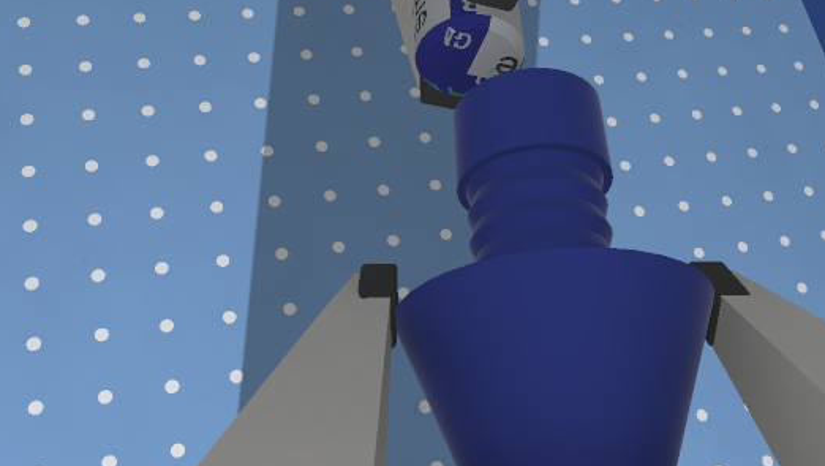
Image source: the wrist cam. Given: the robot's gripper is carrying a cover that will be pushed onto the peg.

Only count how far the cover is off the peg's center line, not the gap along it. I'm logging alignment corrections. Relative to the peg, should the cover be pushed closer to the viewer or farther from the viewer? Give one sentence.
It should be pushed closer to the viewer.
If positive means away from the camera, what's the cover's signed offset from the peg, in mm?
+8 mm
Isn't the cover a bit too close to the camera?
No
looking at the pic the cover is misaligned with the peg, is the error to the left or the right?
to the right
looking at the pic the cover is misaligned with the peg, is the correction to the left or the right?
to the left
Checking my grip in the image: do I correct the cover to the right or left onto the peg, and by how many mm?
Left, 10 mm
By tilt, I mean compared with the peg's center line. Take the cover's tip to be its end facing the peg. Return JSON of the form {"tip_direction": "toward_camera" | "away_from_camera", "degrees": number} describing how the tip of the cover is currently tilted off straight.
{"tip_direction": "toward_camera", "degrees": 5}
